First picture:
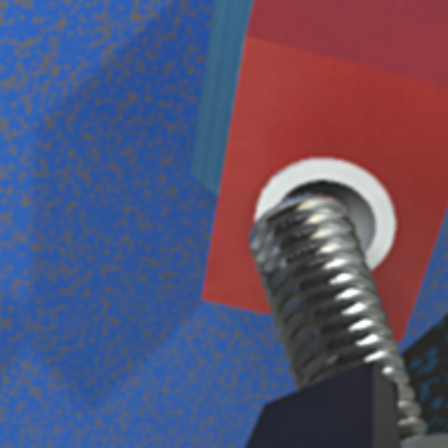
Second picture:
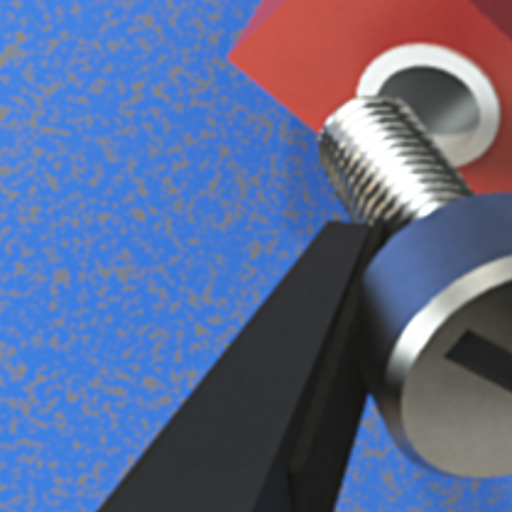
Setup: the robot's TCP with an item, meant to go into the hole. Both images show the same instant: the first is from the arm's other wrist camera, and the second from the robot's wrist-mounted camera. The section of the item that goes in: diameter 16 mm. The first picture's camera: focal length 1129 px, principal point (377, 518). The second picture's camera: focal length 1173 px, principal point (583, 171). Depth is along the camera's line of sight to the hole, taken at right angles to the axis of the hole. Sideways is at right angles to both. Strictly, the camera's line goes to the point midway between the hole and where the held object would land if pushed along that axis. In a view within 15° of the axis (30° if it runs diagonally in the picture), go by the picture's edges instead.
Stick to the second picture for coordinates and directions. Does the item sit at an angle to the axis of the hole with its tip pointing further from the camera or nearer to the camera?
Further
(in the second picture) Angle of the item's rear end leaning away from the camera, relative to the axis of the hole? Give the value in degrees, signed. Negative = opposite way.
-16
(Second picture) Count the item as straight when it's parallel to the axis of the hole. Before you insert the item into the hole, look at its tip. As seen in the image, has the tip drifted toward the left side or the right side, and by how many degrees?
The left side, 25 degrees
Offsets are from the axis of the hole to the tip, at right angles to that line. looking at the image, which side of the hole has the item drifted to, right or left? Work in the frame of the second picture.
left
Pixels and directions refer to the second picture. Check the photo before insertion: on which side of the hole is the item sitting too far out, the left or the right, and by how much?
The left, 6.7 mm
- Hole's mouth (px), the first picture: (325, 225)
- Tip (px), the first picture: (298, 226)
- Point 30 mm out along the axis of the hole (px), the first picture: (313, 345)
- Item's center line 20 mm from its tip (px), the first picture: (337, 340)
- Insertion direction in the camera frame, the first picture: [0.03, -0.74, 0.67]
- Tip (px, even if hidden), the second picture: (368, 141)
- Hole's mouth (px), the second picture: (427, 110)
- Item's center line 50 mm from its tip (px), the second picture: (494, 336)
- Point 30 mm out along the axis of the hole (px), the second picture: (387, 232)
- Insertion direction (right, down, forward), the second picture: [0.07, -0.58, 0.81]
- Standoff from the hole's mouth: 9.8 mm
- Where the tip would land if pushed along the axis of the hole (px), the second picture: (382, 105)
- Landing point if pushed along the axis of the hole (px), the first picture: (302, 190)
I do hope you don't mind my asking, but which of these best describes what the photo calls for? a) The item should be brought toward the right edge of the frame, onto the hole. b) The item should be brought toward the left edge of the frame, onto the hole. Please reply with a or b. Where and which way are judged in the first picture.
a
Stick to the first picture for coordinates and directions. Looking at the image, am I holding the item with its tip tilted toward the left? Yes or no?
Yes
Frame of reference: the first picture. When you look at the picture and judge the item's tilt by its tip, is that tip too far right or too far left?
The tip is too far left.
